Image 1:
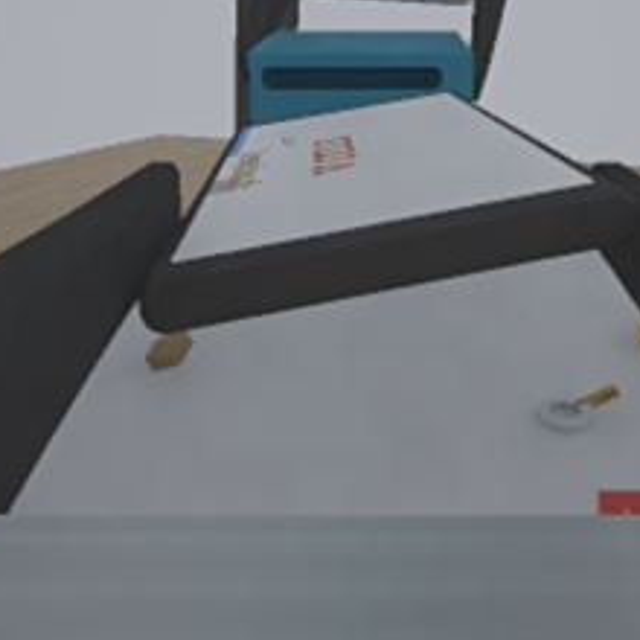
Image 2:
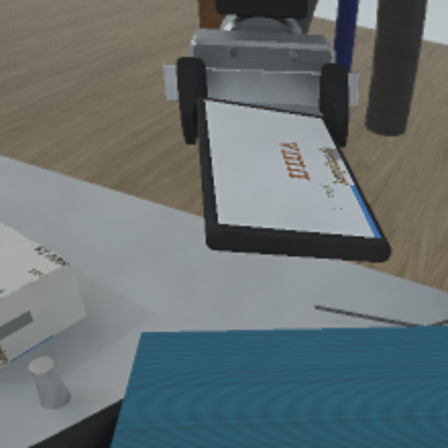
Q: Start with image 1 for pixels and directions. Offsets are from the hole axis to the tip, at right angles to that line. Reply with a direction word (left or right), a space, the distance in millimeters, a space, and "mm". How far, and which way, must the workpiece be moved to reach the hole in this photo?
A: left 1.7 mm

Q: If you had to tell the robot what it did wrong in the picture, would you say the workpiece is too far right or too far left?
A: I'd say it's too far right.

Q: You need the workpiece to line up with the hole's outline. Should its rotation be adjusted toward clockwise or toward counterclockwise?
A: It should be adjusted toward clockwise.

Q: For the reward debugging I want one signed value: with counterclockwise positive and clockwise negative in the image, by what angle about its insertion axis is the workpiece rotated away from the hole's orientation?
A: 9°

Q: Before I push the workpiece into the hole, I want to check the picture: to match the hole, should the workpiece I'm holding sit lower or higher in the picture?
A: higher

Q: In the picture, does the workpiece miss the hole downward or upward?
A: It misses downward in the picture.

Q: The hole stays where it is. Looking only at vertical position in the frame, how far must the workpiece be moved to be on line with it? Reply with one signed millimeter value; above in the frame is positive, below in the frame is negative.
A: +1.7 mm

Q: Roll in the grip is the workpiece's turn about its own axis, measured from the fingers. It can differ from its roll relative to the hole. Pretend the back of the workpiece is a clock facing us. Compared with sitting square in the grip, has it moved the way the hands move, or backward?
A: It has moved backward, 9°.

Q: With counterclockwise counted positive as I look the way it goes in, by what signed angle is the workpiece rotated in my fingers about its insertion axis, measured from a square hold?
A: 9°

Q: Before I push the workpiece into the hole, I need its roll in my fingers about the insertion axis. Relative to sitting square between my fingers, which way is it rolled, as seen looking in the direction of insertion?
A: Counterclockwise

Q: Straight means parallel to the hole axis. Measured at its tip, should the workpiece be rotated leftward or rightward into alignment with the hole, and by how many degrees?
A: Rightward, 6°

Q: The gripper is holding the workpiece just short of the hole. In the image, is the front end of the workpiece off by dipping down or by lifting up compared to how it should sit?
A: down
